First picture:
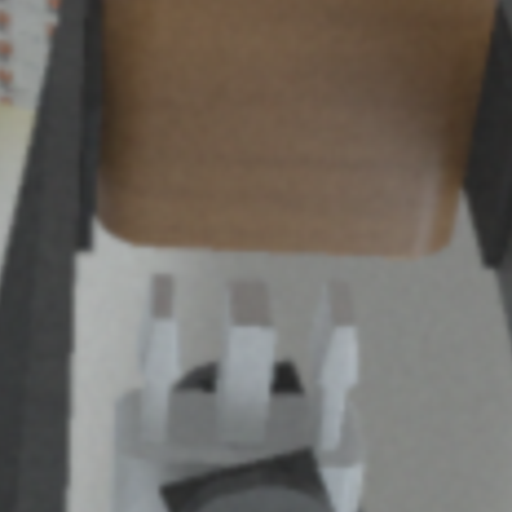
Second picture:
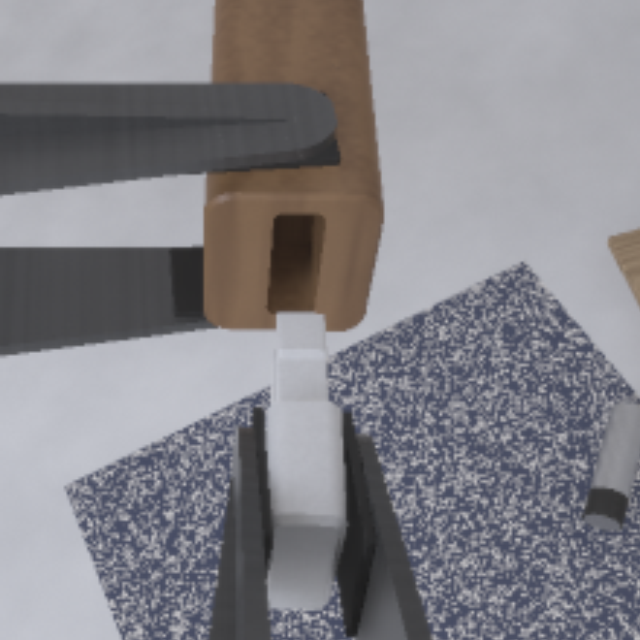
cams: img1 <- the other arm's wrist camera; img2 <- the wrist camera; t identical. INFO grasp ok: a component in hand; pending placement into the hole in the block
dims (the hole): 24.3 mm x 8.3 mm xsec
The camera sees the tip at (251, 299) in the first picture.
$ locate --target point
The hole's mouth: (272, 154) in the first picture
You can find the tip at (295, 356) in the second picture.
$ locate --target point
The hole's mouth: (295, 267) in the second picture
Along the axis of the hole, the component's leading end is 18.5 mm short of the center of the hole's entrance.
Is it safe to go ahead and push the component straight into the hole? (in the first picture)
Yes. It's lined up and straight, so push it straight in.
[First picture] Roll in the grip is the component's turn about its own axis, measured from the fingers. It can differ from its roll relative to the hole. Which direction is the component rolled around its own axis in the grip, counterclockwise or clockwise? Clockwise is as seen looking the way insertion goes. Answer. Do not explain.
counterclockwise
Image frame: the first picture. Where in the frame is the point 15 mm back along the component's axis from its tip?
(240, 405)
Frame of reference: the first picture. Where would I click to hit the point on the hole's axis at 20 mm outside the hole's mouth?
(255, 309)
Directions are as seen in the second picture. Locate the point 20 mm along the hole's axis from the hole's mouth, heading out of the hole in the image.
(297, 362)
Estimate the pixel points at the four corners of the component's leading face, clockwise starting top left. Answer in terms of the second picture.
(277, 312), (325, 313), (312, 396), (269, 394)
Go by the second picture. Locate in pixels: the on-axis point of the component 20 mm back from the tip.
(298, 465)
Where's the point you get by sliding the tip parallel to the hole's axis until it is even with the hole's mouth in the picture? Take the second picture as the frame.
(293, 269)
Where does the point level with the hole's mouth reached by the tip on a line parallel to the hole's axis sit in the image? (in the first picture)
(267, 155)
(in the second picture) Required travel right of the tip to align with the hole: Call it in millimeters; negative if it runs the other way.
0
